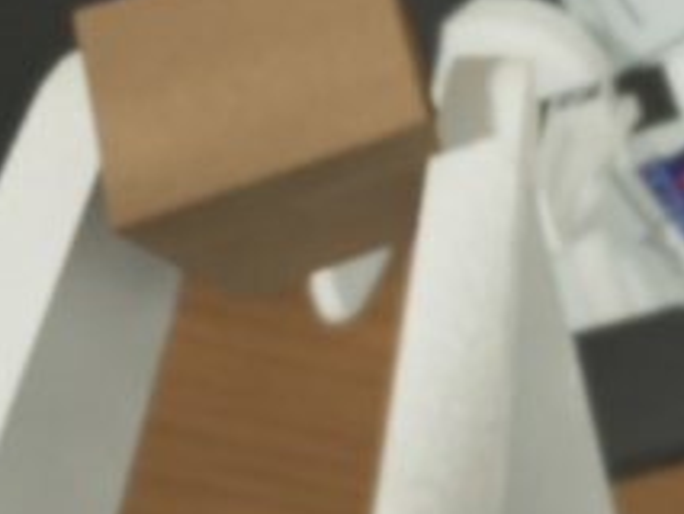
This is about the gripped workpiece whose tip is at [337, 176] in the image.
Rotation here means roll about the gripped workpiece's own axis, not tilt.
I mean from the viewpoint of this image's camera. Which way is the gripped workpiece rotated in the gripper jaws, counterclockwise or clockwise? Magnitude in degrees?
Counterclockwise, 21.2 degrees
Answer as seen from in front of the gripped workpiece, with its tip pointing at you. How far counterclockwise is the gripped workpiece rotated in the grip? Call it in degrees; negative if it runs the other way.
-21.2
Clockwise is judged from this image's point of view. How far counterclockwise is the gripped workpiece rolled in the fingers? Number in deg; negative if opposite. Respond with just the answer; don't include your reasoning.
21.2
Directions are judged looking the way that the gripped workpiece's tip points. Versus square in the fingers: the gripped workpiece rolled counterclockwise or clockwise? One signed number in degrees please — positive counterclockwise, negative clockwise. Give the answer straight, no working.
21.2
